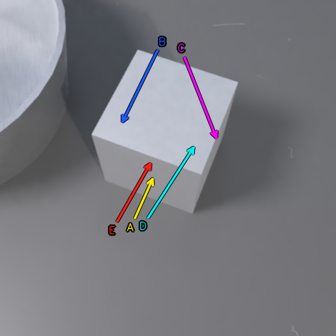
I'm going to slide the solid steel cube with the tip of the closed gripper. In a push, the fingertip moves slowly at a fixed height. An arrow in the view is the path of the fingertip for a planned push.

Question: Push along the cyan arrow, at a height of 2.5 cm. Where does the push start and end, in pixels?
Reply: From (148, 217) to (193, 147)

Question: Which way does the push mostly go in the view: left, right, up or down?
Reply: up

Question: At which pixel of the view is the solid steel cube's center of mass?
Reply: (166, 135)

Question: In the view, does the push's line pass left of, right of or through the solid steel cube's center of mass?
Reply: Right of it

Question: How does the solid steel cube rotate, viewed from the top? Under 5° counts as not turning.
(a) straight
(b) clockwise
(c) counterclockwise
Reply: c
